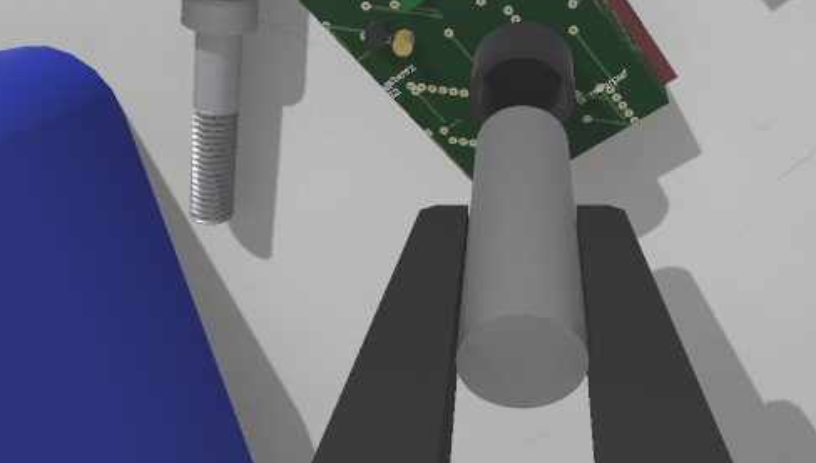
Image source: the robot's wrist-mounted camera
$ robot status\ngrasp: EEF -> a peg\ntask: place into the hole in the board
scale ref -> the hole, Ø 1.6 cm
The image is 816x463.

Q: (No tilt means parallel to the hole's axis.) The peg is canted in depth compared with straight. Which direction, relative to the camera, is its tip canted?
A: Away from the camera
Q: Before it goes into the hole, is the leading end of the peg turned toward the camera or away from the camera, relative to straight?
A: away
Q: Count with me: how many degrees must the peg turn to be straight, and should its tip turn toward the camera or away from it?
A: 2 degrees, toward the camera.
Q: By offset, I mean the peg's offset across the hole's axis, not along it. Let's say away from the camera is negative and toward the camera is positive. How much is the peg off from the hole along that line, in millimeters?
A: -3.4 mm
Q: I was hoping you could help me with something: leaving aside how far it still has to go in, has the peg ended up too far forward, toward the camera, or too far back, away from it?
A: back
